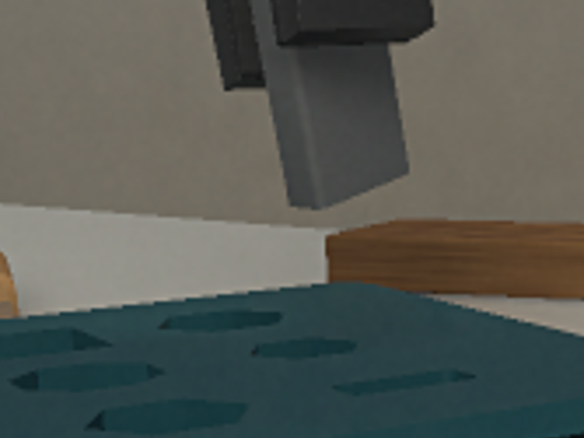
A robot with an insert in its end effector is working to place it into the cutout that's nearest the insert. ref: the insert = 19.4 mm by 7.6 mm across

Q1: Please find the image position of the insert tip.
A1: (350, 188)
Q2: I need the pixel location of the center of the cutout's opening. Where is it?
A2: (404, 382)
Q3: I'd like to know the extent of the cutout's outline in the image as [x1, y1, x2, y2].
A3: [326, 368, 481, 396]
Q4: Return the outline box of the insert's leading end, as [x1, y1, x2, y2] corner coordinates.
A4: [285, 168, 414, 210]
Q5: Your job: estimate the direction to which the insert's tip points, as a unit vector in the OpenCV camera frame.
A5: [0.13, 0.91, 0.39]
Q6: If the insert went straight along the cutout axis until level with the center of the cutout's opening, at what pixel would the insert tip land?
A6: (361, 377)
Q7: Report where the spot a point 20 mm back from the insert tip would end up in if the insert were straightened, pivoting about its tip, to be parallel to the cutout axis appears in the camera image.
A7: (342, 49)
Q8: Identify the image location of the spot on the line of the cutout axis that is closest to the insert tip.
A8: (394, 190)
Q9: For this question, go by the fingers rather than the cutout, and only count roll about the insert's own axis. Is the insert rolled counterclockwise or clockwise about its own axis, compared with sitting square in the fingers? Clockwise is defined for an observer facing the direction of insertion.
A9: counterclockwise
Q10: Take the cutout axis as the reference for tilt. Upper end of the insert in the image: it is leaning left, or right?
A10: left
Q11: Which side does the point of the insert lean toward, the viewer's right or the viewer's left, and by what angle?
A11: The viewer's right, 6.6°
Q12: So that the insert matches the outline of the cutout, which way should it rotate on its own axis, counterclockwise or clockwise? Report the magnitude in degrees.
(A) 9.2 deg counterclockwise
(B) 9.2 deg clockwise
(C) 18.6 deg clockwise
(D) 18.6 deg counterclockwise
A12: C
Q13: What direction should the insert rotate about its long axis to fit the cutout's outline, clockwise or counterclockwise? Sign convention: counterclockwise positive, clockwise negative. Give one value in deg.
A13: -18.6
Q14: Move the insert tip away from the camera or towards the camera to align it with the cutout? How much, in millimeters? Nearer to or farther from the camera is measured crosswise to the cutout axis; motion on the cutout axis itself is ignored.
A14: Can't tell exactly from this view: somewhere between 14.0 mm towards and 3.0 mm towards. A closer look or another angle would help.
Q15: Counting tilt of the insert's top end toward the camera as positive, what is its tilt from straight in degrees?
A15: 9.6°
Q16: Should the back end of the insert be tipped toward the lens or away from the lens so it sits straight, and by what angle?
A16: Away from the lens, 9.6°
